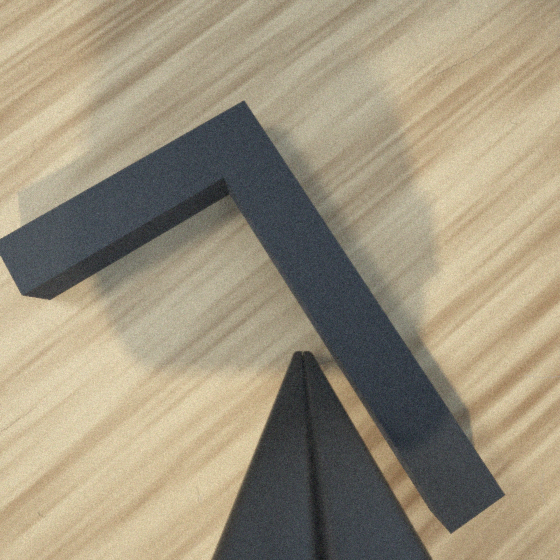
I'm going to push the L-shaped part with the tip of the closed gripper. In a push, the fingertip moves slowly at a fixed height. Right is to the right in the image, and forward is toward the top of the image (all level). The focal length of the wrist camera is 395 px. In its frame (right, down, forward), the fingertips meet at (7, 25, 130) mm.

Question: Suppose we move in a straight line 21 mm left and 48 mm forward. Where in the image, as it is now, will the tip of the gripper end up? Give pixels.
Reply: (239, 213)

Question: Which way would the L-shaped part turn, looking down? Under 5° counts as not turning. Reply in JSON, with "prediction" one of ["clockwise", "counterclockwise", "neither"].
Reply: {"prediction": "neither"}
